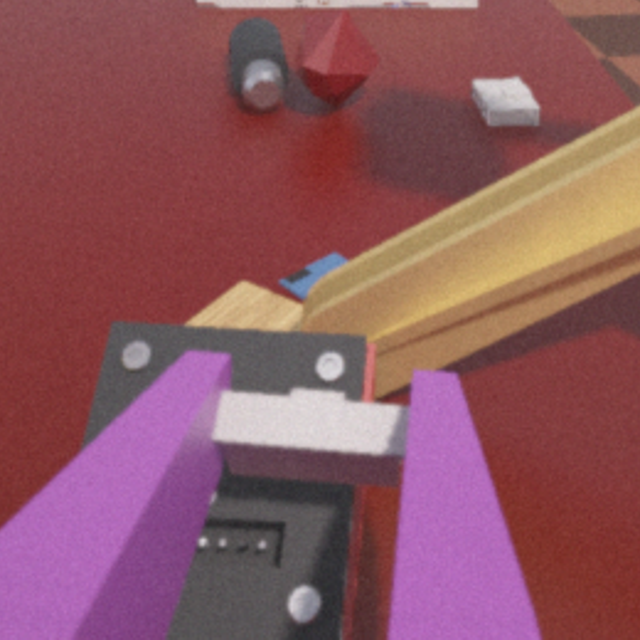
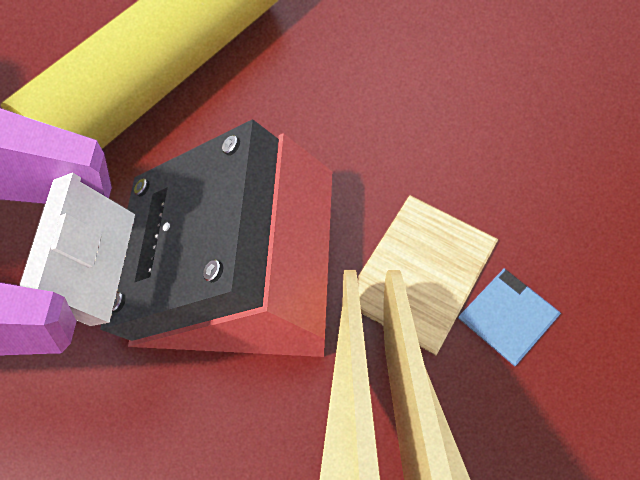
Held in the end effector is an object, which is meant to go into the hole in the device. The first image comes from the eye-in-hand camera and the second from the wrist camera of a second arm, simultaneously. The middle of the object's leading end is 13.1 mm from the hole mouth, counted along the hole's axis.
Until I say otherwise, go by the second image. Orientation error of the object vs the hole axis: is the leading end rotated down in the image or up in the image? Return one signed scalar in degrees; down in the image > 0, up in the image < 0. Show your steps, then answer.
Leading end at (114, 268)
10 mm back along its center line: (74, 249)
If it were straight, that would be at (71, 250)
The difference has a component of 2.3 px up in the image
At about 5.27 px/mm, that's 2.3 / 5.27 = 0.4 mm
Its tail end leans asin(0.4 / 10) = 2° that way, so its leading end points down in the image
So: 2
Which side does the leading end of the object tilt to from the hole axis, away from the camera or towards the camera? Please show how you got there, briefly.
If it were straight, the object would be seen about 61° from end-on
It's seen about 57° from end-on
Its tail end leans 61 - 57 = 4° towards the camera, so its leading end points away from the camera
So: Away
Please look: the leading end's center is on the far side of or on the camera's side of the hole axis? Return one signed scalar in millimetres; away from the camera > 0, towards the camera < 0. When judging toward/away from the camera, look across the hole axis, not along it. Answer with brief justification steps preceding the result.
Leading end at (114, 268), hole at (151, 233)
Gap along the axis ≈ 13.1 mm
Pushed straight in, it lands at (164, 290)
Its miss has a component of 37.7 px towards the camera
Scale that way ≈ 2.34 px/mm
Offset = 37.7 / 2.34 = 16.1 mm
So: -16.1
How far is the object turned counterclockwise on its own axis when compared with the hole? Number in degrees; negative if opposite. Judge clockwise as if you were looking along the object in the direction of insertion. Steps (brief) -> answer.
Across its leading end, its midline runs from (101, 324) to (127, 217)
Matched to the hole, that would run from (102, 324) to (126, 218)
So it's rolled about 2° clockwise
So: -2
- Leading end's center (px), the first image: (318, 460)
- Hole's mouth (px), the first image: (201, 540)
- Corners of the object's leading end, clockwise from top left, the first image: (239, 433), (402, 446), (398, 488), (231, 474)
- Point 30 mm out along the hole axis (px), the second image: (37, 175)
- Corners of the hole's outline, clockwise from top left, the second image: (152, 193), (167, 186), (150, 277), (134, 282)
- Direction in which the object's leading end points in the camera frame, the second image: [0.55, 0.43, 0.72]
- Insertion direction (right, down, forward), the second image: [0.62, 0.41, 0.67]
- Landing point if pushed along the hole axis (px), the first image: (322, 477)
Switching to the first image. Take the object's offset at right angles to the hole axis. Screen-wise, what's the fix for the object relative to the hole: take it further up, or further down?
Take it further down on the screen.
